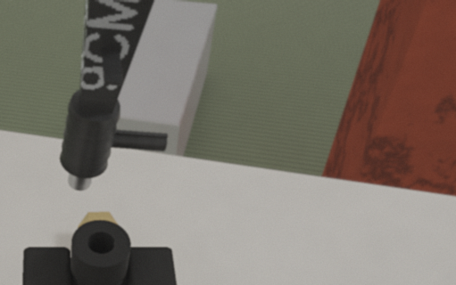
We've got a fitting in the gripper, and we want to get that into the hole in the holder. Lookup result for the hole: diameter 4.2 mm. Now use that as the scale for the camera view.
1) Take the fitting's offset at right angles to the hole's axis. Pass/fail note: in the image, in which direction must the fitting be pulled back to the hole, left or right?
Right

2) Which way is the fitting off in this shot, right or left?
It's off to the left.

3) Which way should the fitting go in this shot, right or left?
It should go right.

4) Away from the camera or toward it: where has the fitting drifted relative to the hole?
Away from it

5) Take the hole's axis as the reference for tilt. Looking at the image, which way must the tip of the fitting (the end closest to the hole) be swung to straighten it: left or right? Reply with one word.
right
